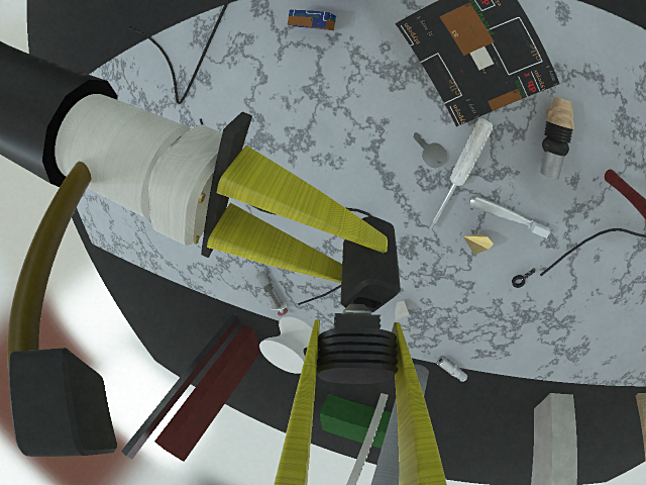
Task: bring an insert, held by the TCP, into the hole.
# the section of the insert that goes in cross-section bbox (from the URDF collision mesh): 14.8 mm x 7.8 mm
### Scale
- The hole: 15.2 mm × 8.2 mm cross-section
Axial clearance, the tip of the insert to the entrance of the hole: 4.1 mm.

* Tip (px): (356, 305)
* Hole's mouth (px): (367, 302)
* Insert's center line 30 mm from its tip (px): (356, 359)
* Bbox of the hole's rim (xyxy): [351, 296, 382, 308]
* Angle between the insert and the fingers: 15 deg
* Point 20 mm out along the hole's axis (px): (367, 336)
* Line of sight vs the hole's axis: 62 deg
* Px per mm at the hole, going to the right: 1.8
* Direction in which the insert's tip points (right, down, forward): [0.06, -0.77, 0.63]
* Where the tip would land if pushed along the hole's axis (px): (357, 299)

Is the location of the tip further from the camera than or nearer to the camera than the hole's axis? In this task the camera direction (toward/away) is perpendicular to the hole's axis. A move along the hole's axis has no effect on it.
Nearer

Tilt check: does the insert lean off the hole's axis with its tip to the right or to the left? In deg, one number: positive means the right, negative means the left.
-1

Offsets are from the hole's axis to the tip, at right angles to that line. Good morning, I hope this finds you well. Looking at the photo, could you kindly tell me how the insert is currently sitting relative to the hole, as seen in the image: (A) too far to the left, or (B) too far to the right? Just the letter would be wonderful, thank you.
A

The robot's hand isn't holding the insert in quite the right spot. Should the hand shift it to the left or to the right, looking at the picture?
It should shift it to the right.

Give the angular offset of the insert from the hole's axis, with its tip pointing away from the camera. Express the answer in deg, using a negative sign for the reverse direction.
-1

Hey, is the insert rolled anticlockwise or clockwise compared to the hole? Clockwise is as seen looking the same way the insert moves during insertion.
Anticlockwise

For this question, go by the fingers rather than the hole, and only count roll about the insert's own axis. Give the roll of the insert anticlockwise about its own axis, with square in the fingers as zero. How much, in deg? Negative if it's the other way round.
0
